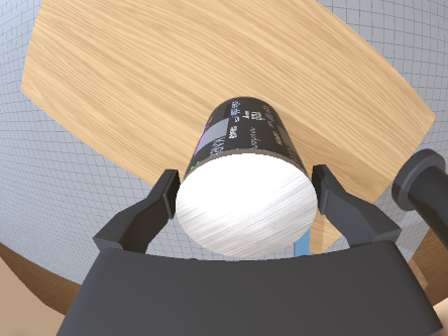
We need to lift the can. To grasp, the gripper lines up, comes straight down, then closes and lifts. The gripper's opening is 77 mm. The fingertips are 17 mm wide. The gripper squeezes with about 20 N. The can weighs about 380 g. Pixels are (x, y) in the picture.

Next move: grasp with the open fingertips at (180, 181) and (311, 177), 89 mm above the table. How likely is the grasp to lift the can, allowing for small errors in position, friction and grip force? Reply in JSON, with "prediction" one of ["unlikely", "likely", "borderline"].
{"prediction": "borderline"}
